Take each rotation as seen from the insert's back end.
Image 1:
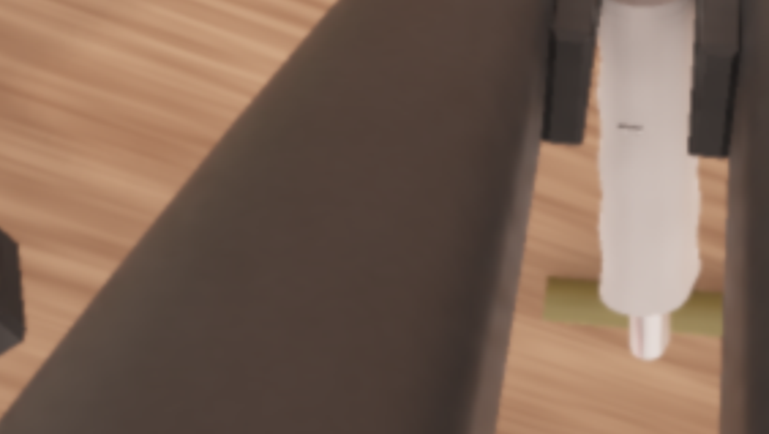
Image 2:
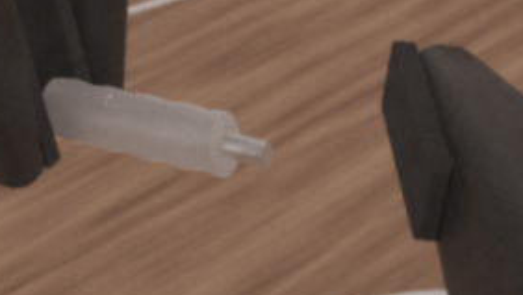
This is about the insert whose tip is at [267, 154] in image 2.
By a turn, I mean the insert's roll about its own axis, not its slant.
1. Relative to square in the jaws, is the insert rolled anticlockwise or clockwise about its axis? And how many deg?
14 degrees clockwise
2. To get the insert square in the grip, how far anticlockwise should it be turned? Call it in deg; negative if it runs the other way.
14
